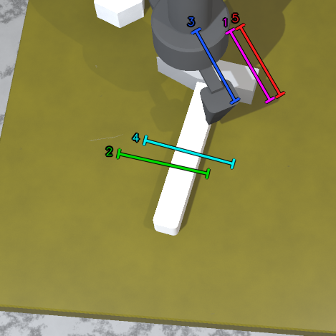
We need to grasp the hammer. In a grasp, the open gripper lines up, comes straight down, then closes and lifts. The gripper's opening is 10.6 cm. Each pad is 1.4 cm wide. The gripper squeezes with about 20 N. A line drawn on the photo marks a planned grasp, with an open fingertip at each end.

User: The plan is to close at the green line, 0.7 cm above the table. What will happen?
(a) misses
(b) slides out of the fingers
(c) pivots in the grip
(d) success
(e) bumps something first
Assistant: c
